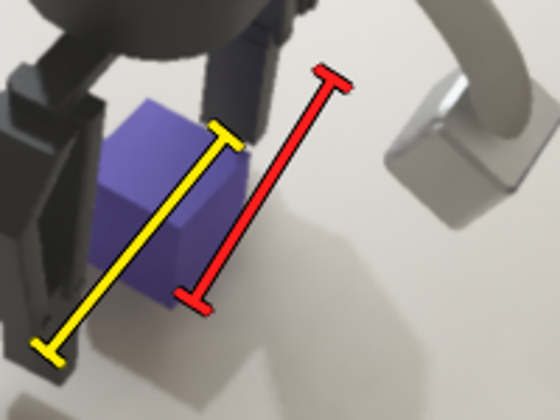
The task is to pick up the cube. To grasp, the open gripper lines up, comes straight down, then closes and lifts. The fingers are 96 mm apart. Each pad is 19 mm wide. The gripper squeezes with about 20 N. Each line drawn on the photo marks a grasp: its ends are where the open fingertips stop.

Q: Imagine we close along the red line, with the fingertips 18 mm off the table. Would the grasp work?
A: No
